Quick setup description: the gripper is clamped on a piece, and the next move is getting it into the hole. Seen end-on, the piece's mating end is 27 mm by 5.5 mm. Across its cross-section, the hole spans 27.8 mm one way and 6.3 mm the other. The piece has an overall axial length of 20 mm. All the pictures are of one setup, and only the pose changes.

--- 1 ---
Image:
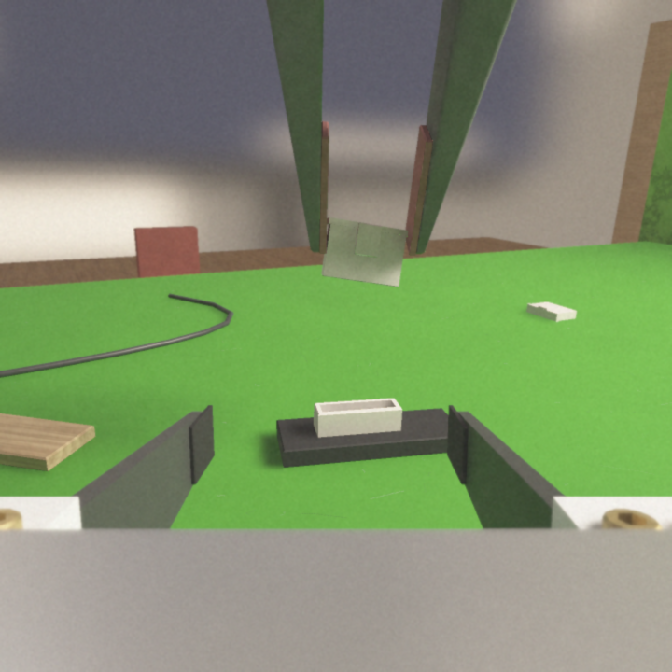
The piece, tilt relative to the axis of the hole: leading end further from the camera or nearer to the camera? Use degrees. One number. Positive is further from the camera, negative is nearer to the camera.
-11
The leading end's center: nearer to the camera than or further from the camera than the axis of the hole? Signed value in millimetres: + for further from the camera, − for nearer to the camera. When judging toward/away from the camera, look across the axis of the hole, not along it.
4.9
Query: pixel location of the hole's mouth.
(357, 405)
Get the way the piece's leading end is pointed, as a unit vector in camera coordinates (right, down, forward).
[-0.15, 0.98, 0.12]

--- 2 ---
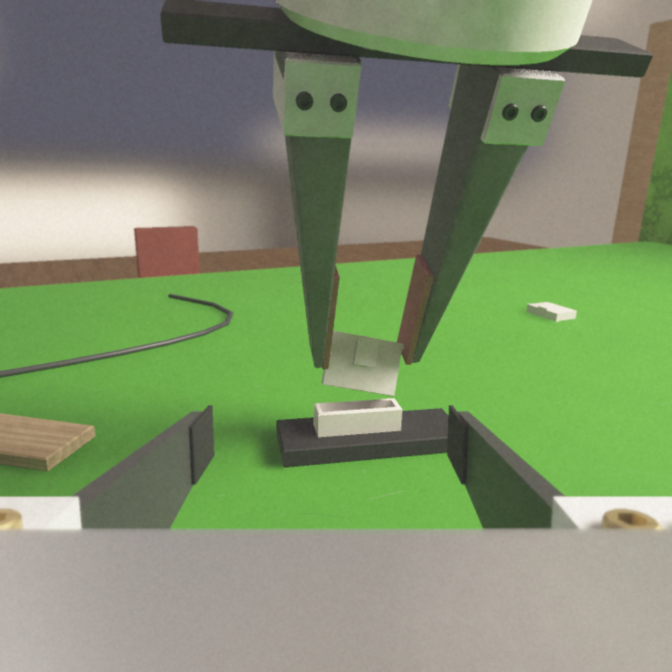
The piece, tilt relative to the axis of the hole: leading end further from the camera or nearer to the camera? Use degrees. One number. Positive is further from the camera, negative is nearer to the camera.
-20
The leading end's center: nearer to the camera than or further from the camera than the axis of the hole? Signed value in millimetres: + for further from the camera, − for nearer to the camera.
2.3
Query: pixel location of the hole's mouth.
(357, 405)
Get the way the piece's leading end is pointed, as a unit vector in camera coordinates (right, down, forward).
[-0.17, 0.98, -0.03]

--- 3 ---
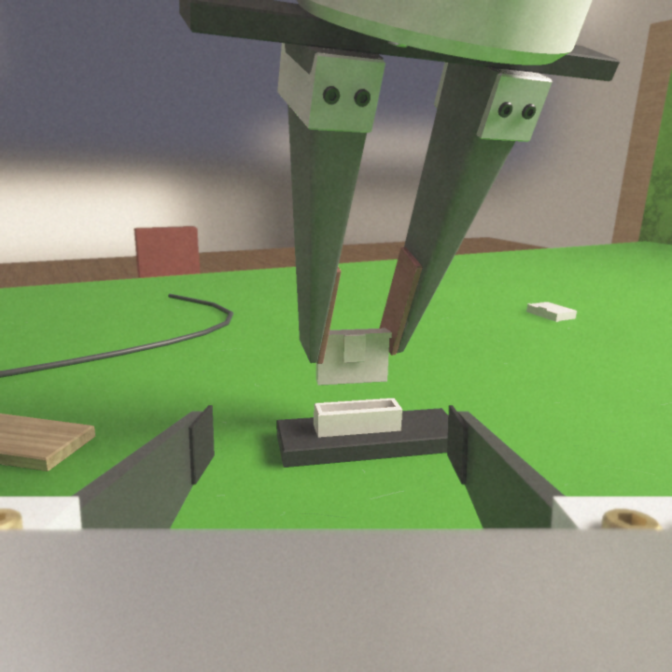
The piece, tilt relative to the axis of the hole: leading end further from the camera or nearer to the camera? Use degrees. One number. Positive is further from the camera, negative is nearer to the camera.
0
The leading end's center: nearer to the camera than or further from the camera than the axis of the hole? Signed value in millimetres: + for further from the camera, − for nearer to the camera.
10.9
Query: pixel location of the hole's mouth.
(357, 405)
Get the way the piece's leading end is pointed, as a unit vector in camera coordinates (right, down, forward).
[-0.02, 0.95, 0.30]

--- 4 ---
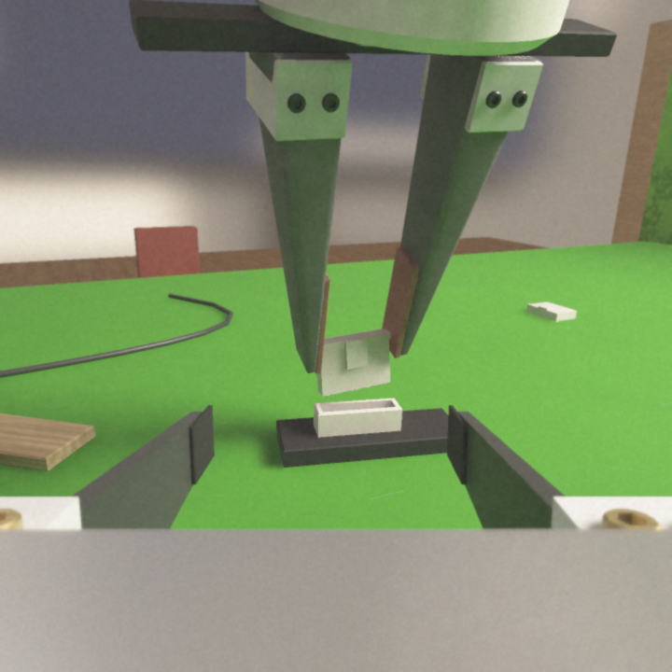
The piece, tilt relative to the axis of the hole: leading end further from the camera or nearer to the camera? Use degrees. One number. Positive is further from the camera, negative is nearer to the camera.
1
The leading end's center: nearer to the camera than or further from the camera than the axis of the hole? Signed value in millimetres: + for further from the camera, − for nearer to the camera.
4.4
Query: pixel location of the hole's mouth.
(357, 405)
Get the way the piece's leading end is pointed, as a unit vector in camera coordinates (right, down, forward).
[0.05, 0.95, 0.32]

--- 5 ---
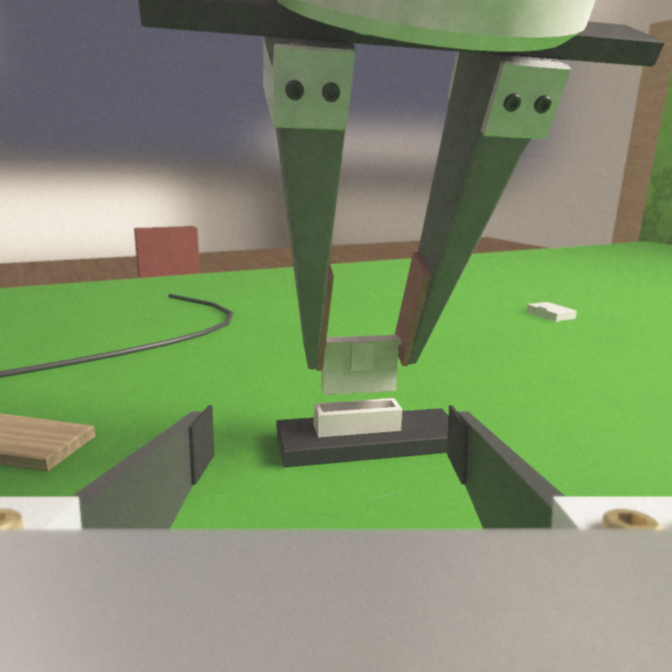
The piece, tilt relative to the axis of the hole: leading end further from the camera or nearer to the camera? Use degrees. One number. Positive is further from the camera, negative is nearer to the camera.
0
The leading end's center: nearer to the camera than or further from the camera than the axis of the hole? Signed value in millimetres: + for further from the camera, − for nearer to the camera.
0.0
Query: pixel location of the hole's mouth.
(357, 405)
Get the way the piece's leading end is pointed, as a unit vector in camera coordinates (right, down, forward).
[-0.03, 0.95, 0.31]

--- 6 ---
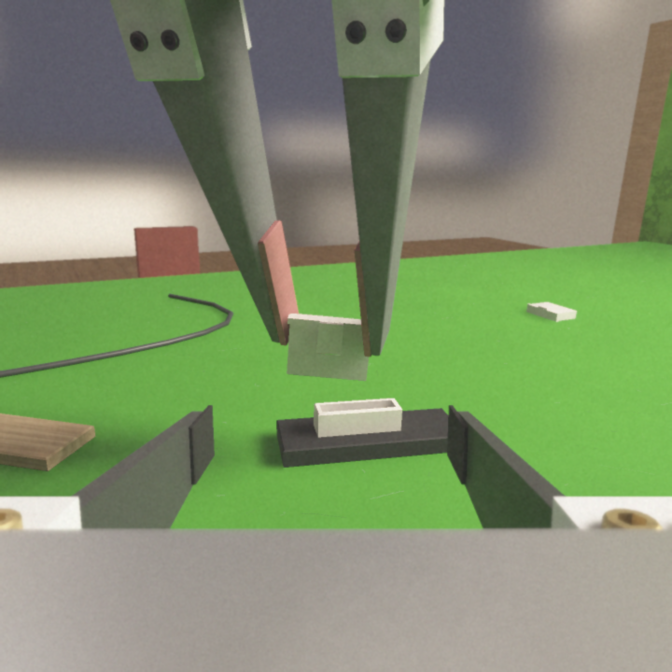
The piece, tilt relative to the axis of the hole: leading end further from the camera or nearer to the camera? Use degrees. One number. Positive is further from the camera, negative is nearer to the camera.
0
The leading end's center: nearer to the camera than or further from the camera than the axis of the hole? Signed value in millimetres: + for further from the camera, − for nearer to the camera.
-10.1
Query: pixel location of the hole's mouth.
(357, 405)
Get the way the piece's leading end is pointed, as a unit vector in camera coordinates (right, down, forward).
[-0.09, 0.95, 0.30]

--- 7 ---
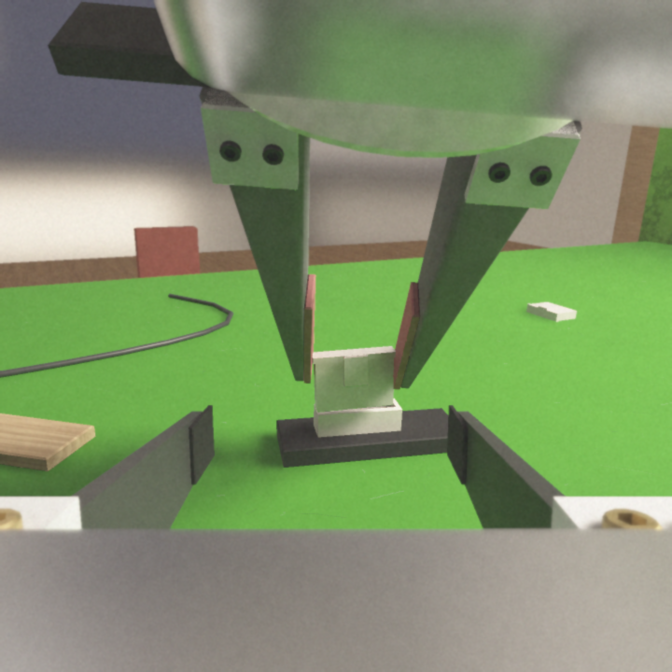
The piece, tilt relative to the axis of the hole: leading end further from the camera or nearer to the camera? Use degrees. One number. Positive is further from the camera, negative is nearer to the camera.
0
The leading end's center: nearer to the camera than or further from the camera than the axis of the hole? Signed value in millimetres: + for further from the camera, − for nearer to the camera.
-9.2
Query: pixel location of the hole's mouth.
(357, 405)
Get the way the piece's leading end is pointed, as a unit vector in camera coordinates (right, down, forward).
[0.02, 0.95, 0.30]

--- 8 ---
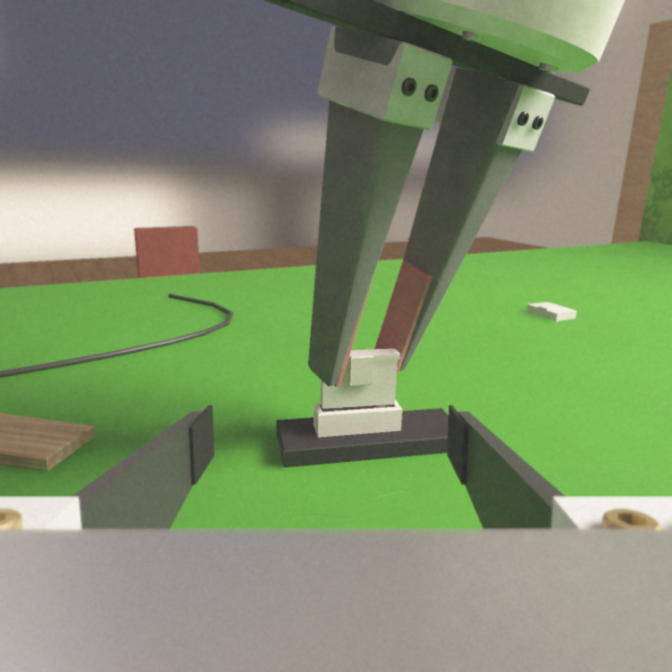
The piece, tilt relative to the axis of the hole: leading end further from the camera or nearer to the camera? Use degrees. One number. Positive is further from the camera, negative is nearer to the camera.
0
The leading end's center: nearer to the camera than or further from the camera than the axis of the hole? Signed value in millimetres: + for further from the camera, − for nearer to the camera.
0.0
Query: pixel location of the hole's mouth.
(357, 405)
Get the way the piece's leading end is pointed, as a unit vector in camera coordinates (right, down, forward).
[-0.03, 0.95, 0.30]
